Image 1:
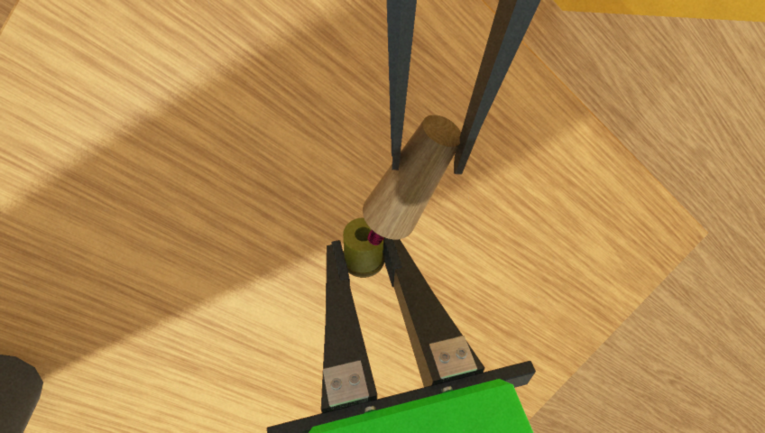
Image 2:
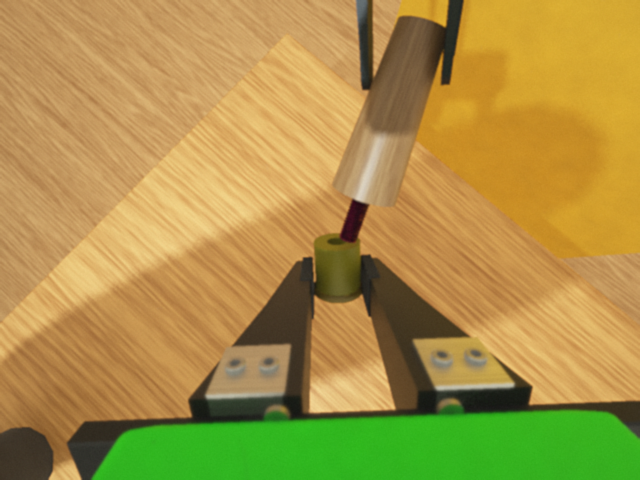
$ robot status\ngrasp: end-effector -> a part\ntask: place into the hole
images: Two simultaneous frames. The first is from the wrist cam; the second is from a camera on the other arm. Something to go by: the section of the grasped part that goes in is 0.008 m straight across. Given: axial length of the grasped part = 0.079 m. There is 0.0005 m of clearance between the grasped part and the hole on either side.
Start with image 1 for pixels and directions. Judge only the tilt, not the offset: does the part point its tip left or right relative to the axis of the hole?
left

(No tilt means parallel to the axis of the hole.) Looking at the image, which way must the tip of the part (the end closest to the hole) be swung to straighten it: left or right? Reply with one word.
right

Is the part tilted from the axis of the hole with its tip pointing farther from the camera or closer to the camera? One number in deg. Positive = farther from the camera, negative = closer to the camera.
-1

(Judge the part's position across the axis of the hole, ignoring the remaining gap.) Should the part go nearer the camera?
No

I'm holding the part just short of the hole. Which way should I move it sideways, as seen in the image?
Left.

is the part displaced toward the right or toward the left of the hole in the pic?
toward the right
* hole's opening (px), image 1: (363, 234)
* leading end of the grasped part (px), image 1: (374, 239)
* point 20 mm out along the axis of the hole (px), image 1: (363, 211)
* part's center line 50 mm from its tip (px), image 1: (413, 177)
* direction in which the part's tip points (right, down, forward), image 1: [-0.35, 0.57, 0.75]
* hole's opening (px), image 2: (336, 241)
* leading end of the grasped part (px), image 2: (347, 238)
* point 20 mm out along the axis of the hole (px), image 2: (336, 198)
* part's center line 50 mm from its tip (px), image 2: (390, 118)
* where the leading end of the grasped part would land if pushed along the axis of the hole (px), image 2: (347, 246)
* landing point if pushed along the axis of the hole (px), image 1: (374, 243)

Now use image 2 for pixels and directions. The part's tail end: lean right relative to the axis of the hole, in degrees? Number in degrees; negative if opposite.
18

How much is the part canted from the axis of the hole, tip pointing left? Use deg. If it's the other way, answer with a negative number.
18
